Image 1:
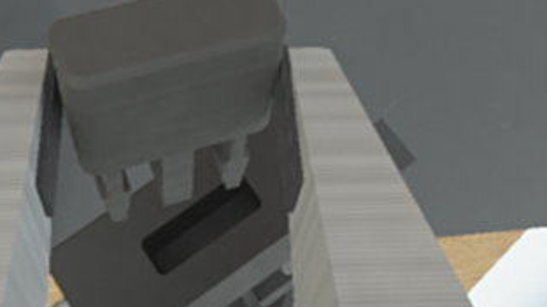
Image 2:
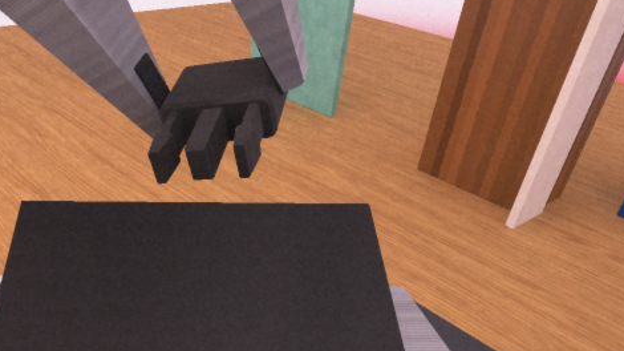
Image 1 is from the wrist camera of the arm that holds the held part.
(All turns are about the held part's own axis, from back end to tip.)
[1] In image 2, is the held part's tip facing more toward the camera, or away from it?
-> toward
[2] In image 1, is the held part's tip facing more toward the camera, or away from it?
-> away
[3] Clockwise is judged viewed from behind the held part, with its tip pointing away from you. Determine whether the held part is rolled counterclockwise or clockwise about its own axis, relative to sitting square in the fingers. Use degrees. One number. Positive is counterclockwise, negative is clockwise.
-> 17.0
